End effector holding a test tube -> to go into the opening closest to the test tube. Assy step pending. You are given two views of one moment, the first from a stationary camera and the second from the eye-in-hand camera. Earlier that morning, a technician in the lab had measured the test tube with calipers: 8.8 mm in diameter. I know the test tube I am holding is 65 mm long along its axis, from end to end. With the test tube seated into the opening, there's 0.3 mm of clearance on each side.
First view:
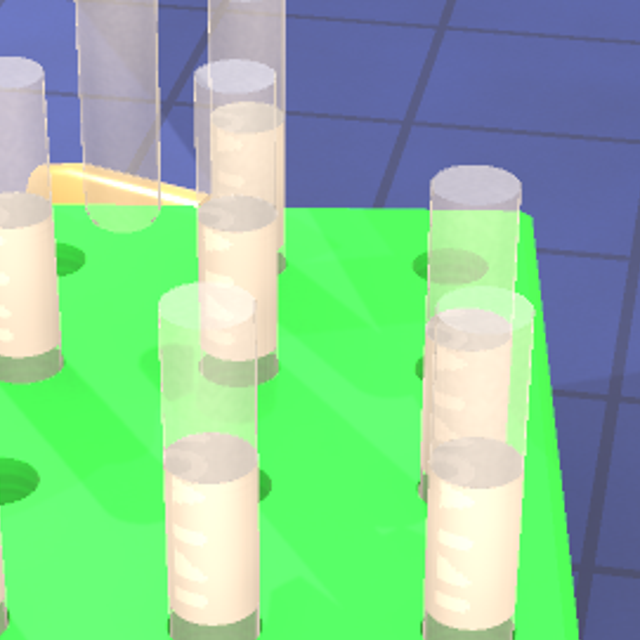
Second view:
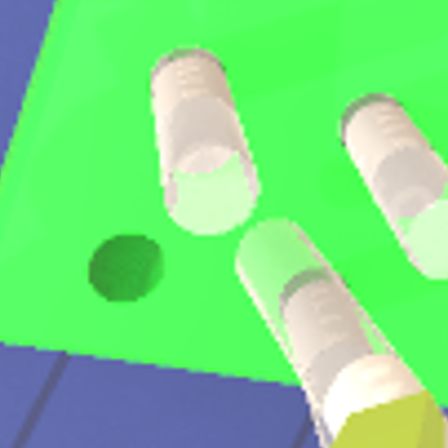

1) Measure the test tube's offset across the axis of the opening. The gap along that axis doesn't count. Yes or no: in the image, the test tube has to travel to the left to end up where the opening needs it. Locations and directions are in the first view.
Yes
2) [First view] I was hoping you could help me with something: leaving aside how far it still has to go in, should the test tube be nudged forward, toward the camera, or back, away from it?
back
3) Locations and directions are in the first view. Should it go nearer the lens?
No
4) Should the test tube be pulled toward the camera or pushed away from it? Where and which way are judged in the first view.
pushed
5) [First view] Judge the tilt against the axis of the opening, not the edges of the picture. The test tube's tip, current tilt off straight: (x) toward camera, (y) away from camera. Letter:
y
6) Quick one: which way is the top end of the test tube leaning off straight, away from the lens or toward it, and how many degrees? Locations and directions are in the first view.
Toward the lens, 9°
